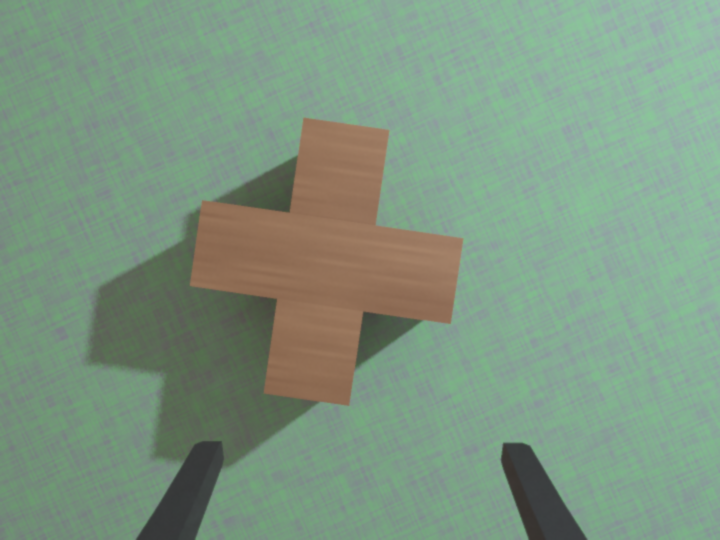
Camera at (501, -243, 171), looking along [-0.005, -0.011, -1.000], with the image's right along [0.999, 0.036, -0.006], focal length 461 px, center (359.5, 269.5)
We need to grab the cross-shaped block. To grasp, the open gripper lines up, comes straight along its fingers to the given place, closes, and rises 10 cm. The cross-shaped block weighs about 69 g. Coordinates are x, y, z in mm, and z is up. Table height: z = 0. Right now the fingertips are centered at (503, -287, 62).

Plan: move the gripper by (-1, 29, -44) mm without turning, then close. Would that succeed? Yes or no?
Yes

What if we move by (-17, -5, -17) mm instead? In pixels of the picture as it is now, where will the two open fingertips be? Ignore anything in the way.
(177, 441) and (418, 442)

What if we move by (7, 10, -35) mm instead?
(281, 373) and (491, 374)

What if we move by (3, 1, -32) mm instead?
(264, 404) and (480, 405)

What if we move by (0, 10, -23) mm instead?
(248, 383) and (478, 384)
